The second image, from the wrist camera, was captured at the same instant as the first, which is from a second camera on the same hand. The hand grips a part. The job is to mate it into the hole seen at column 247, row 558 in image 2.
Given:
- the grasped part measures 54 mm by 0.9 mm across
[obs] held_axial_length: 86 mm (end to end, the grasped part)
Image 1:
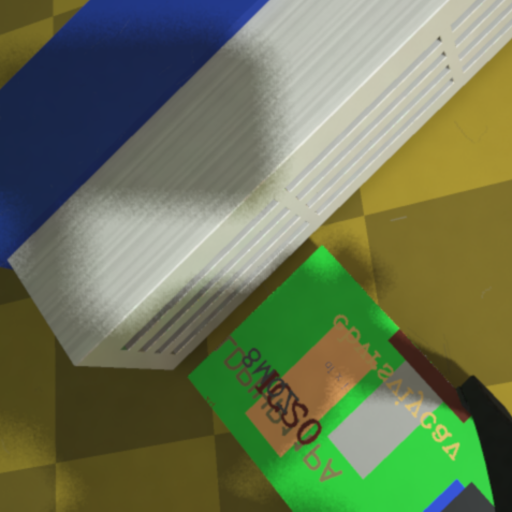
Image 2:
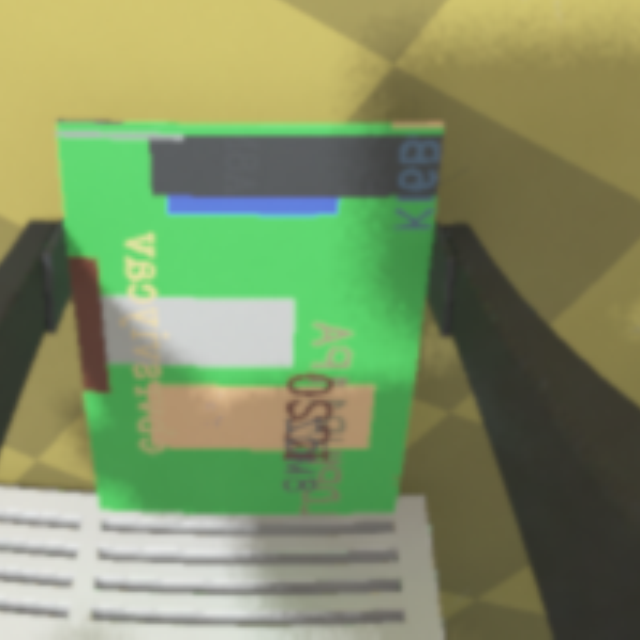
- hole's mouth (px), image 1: x=227, y=284
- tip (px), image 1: x=254, y=310
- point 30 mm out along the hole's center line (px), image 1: x=290, y=363
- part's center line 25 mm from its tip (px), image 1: x=310, y=376
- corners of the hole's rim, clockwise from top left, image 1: x=154, y=352, x=295, y=214, x=300, y=217, x=161, y=353
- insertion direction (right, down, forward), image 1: [-0.66, -0.68, 0.32]
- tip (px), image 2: x=247, y=514
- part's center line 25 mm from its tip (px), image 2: x=247, y=426
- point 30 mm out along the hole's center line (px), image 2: x=248, y=471
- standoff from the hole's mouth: 10 mm
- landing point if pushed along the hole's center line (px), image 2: x=247, y=540
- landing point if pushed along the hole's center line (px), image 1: x=235, y=286
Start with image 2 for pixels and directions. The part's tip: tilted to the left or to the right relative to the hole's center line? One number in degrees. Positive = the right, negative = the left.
0.0
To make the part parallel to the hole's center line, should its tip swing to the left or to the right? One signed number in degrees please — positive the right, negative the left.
0.0
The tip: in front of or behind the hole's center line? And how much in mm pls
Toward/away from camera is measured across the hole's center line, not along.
4 mm behind
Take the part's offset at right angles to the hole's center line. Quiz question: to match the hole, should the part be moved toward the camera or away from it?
Toward it
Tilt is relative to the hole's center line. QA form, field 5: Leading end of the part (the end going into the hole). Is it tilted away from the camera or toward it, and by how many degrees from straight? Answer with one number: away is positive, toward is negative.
-5.3°
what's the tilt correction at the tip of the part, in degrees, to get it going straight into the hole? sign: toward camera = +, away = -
-5.3°
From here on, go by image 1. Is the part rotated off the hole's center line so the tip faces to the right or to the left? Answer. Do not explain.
left
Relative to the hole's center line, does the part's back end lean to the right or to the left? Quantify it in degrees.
1.5° right
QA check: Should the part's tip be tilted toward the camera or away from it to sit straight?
The tip should be tilted 5.0° away from the camera.
